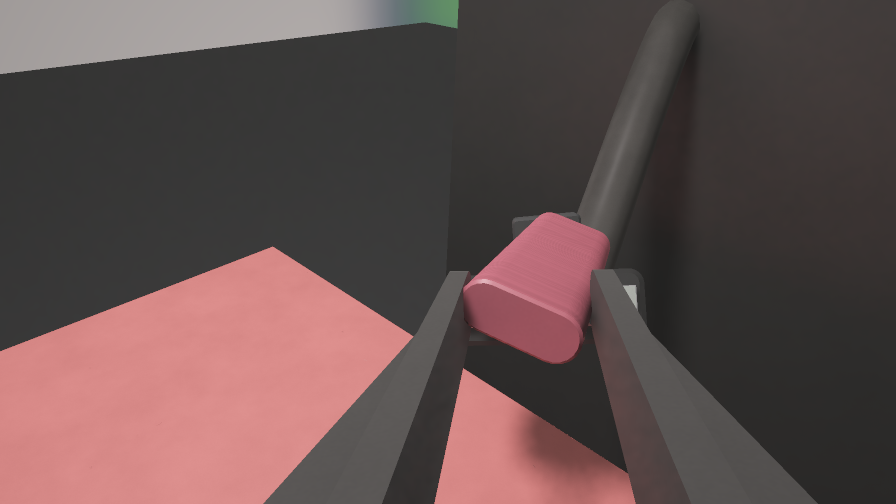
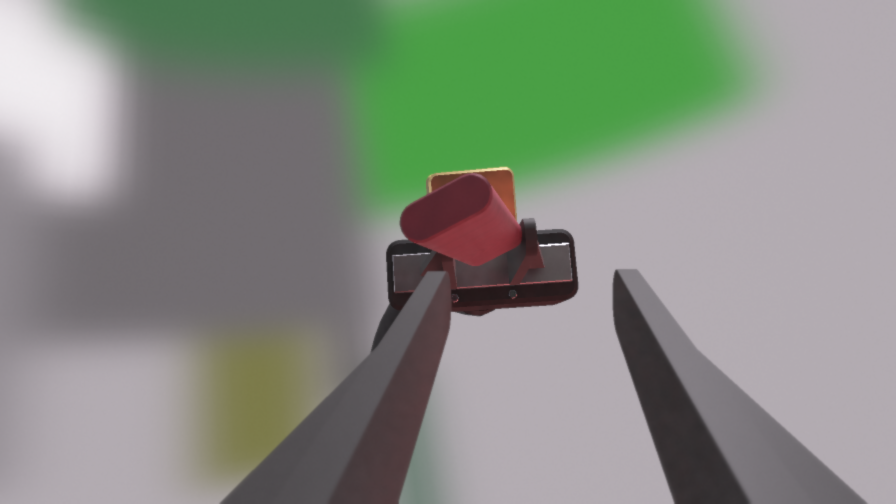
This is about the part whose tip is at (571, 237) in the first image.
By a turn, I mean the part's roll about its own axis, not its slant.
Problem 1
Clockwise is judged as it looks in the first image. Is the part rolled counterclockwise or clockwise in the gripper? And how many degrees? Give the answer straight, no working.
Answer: 22.0° clockwise
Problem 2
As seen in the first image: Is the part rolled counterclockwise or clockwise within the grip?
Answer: Clockwise
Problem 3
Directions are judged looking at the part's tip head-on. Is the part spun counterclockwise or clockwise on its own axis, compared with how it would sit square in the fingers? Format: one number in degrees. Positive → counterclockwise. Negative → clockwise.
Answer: 22.0
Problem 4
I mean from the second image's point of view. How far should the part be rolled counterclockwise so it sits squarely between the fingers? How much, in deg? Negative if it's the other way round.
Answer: -22.0
